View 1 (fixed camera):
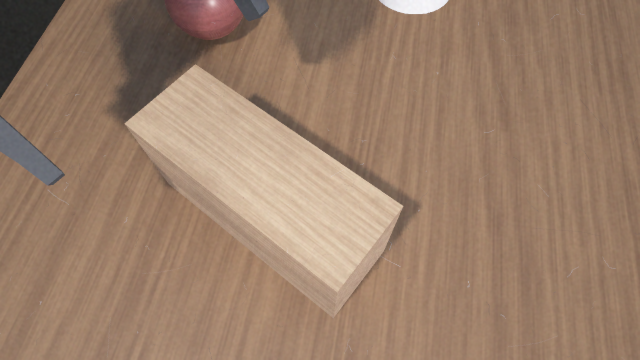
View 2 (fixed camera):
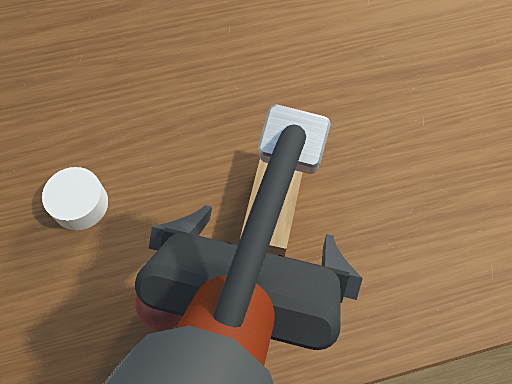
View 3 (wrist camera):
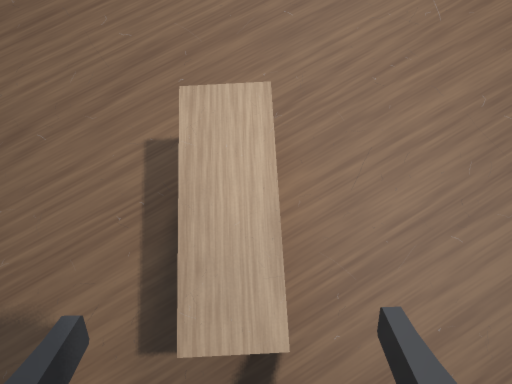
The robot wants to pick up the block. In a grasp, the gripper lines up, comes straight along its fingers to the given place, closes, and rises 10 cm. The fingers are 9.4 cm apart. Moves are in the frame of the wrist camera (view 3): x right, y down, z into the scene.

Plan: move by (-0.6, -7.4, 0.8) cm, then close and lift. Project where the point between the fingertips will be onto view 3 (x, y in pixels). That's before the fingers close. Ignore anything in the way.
(214, 98)

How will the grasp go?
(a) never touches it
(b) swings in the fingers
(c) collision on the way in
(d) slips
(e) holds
a

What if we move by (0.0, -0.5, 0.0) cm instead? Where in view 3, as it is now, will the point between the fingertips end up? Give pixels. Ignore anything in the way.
(231, 308)

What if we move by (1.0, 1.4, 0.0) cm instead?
(264, 366)

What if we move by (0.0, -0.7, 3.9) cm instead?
(237, 274)
